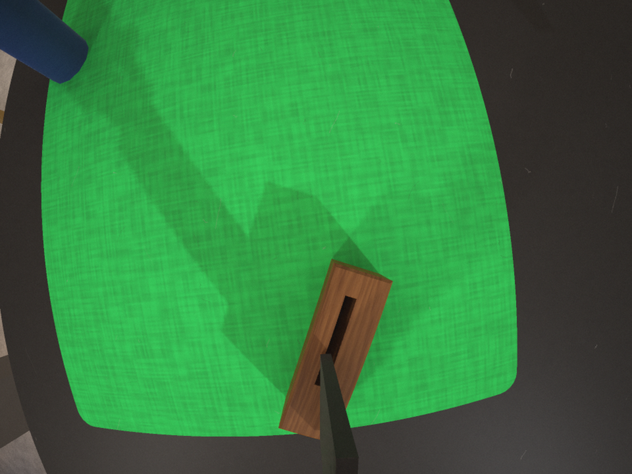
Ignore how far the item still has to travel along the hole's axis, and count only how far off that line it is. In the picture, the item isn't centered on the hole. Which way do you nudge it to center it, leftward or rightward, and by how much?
Rightward, 7 mm

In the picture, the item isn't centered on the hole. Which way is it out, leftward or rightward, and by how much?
Leftward, 7 mm

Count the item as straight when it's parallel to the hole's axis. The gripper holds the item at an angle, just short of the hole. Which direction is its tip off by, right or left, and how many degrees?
Left, 3 degrees

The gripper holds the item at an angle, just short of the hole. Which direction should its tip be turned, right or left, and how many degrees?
Right, 3 degrees

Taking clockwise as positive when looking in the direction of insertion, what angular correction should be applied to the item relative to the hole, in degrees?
18°

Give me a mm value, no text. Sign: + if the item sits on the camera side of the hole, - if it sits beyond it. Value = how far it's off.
-30

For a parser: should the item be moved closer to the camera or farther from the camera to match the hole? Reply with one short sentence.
It should be moved closer to the camera.

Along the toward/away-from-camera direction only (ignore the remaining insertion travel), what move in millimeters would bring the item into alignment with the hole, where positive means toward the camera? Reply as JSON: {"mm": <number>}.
{"mm": 30}

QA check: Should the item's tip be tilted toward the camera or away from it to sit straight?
The tip should be tilted 3° toward the camera.

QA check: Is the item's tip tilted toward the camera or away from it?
The tip is tilted 3° away from the camera.

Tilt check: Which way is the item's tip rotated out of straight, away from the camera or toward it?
The tip is rotated 3° away from the camera.
